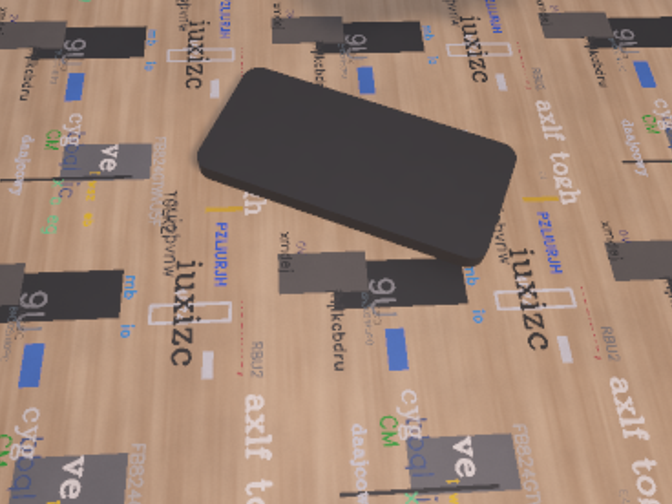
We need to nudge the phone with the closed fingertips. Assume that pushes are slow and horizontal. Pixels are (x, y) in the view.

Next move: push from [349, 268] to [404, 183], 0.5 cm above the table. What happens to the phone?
It slides, and turns counterclockwise by about 25° (seen from above).
